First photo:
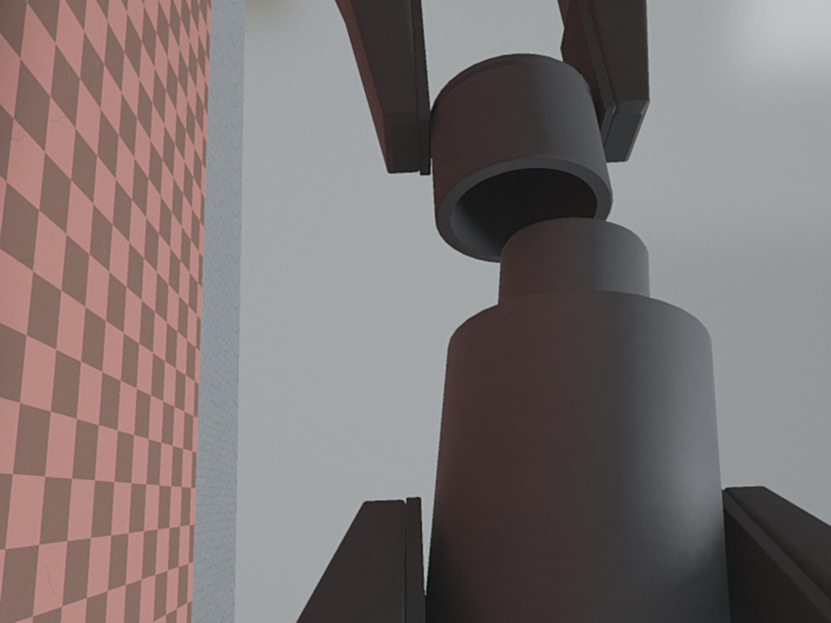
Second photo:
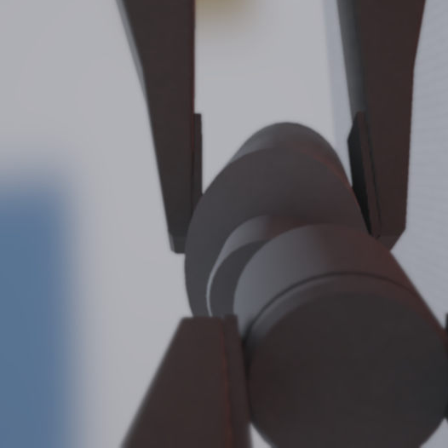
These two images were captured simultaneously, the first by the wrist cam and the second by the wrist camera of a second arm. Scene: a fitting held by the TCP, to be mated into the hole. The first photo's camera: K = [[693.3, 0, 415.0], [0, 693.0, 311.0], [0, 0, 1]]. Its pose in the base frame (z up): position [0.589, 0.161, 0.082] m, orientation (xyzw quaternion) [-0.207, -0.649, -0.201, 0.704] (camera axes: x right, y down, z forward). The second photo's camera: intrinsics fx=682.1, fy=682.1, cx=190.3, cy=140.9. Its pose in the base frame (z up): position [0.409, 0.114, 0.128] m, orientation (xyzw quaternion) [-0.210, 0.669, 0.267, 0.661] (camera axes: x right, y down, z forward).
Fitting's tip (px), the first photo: [573, 253]
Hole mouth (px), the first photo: [523, 216]
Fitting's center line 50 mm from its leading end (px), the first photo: [567, 562]
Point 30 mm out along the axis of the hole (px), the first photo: [544, 375]
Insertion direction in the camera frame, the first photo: [-0.03, -0.87, 0.49]
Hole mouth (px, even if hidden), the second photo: [321, 306]
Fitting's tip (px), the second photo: [271, 301]
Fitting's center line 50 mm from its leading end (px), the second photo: [281, 235]
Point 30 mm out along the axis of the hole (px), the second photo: [299, 244]
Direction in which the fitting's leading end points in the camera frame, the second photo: [-0.17, 0.11, -0.98]
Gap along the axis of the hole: 7 mm
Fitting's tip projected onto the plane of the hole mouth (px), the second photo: [274, 318]
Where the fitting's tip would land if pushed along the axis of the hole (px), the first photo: [567, 222]
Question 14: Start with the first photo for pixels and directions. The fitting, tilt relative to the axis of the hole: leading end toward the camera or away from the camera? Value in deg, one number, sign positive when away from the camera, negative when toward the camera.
-4
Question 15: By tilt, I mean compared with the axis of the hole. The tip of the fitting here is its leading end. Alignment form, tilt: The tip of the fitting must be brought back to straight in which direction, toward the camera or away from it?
The tip must be brought back 4° away from the camera.
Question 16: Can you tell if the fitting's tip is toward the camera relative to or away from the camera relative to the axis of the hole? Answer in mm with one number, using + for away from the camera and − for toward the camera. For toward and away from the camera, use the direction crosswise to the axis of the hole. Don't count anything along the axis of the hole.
+4
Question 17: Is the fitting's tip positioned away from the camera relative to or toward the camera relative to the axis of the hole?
Away
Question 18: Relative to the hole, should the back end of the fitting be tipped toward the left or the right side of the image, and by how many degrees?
Toward the right side, 9 degrees
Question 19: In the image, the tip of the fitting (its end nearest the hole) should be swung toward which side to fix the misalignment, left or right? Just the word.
left
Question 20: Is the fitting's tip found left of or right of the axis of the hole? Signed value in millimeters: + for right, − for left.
+7
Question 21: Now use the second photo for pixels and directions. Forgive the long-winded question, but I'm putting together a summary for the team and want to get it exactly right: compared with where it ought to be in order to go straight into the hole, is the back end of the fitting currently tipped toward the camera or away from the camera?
Away
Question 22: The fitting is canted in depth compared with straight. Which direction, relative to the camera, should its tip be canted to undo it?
Away from the camera
